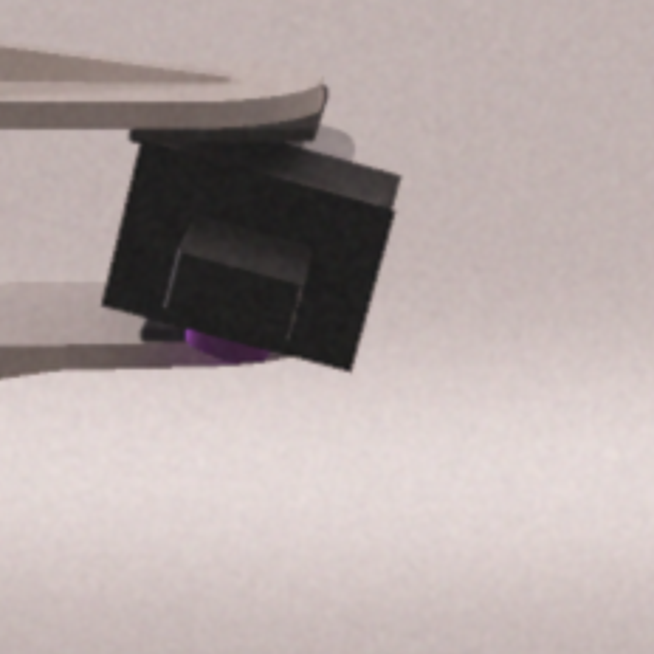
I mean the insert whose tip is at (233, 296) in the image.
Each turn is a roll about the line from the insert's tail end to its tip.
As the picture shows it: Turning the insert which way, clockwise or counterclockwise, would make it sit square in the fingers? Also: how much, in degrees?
counterclockwise, 16°
